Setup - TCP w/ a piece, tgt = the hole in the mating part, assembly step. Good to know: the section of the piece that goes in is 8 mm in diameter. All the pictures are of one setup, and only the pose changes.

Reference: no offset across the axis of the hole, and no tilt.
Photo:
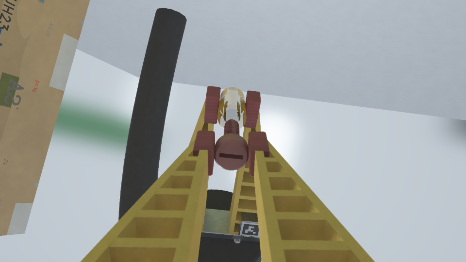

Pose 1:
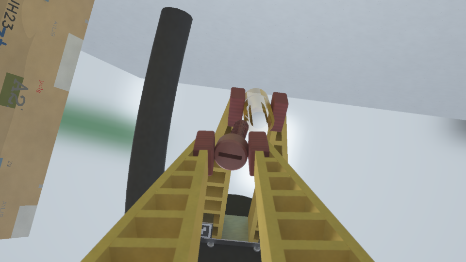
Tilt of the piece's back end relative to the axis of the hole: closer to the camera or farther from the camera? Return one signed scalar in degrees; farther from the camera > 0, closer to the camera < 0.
-1
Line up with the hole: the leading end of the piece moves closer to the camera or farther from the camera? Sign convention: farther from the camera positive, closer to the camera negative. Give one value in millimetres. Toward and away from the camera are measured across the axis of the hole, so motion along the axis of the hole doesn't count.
-1.3
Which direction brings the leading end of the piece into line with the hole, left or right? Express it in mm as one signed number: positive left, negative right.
-9.4
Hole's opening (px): (259, 121)
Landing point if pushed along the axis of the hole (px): (241, 125)

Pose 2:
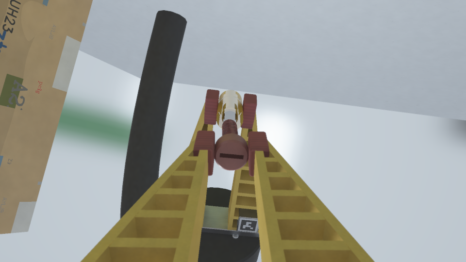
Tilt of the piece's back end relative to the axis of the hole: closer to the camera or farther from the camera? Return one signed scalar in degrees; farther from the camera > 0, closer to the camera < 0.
0
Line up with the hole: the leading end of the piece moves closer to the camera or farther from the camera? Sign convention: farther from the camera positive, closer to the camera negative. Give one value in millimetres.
5.5
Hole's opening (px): (229, 119)
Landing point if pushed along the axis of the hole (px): (229, 110)

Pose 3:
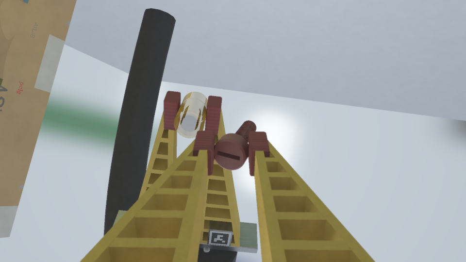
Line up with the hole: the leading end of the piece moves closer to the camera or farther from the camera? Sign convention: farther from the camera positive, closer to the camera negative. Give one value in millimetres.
3.8
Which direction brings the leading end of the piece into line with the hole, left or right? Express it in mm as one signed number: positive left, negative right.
31.7
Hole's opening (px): (188, 124)
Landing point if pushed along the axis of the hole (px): (249, 124)

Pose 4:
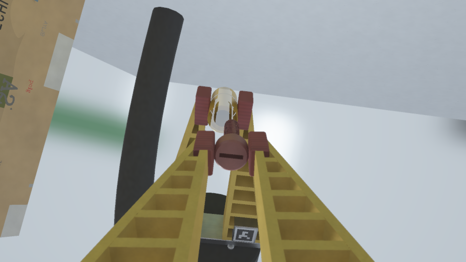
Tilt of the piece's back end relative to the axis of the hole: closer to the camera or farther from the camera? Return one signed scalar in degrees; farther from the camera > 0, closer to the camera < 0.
0
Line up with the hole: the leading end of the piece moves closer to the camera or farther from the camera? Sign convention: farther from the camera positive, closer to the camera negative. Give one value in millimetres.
-2.3
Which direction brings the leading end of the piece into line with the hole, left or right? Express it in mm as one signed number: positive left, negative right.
5.0
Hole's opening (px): (222, 119)
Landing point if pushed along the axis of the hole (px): (231, 124)

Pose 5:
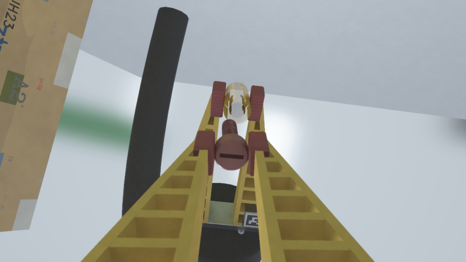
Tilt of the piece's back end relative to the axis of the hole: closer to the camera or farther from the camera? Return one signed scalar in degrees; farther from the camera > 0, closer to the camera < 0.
0
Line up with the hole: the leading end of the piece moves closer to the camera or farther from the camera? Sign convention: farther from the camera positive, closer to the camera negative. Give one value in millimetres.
-0.2
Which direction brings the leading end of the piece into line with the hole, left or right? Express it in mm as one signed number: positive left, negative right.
-4.4
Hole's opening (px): (237, 111)
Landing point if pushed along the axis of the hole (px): (229, 111)

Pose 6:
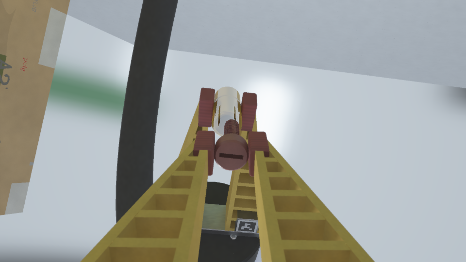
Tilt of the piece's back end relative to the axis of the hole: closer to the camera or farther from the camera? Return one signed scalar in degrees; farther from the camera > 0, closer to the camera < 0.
-6
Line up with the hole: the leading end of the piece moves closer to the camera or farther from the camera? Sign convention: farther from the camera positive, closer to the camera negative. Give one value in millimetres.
0.0
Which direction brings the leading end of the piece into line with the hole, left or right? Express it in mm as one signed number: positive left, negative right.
2.5
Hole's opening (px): (226, 124)
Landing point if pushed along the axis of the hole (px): (231, 124)

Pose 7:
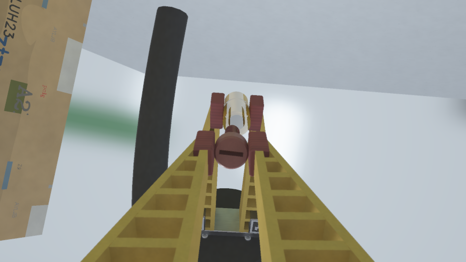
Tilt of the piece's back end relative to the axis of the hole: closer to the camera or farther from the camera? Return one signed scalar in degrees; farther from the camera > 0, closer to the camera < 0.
-10
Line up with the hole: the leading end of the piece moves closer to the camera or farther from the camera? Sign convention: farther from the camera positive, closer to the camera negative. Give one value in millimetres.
2.7
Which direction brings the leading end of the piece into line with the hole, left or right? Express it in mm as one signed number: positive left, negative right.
-2.4
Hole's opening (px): (236, 123)
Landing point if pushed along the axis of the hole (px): (232, 119)
